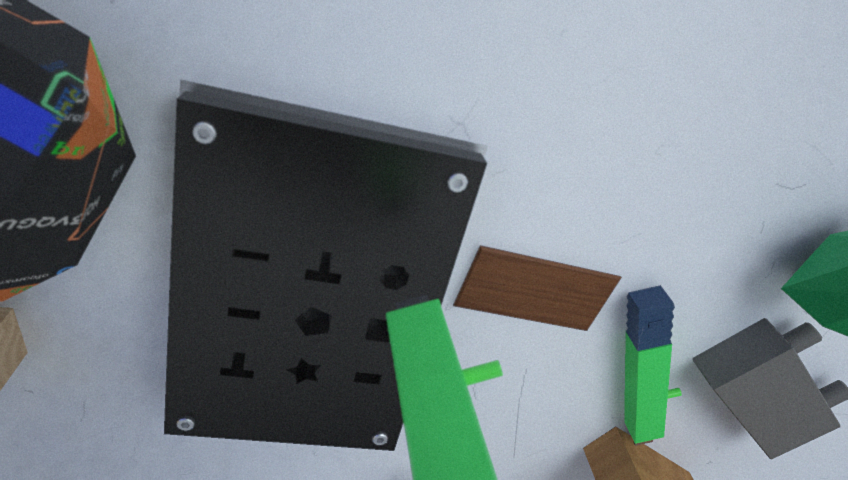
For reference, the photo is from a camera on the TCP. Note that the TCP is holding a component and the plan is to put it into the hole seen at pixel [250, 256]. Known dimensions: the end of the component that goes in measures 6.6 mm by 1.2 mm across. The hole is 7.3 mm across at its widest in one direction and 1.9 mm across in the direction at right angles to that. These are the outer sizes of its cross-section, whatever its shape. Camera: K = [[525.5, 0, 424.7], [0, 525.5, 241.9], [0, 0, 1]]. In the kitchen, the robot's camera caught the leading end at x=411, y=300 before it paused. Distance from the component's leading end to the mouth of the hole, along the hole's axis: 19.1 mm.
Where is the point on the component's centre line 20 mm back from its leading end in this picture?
x=427, y=367

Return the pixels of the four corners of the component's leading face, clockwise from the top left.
x=395, y=302, x=426, y=294, x=427, y=298, x=396, y=307

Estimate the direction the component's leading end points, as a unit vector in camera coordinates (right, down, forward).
[-0.16, -0.47, 0.87]

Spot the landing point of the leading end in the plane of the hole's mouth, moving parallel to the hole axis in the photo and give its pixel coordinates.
x=403, y=253

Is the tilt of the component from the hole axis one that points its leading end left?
yes

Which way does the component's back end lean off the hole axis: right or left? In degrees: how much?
2 degrees right

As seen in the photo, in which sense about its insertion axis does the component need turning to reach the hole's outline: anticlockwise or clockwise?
clockwise

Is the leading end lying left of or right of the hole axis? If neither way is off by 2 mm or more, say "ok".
right

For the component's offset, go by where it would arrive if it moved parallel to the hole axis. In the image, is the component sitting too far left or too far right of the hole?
Right
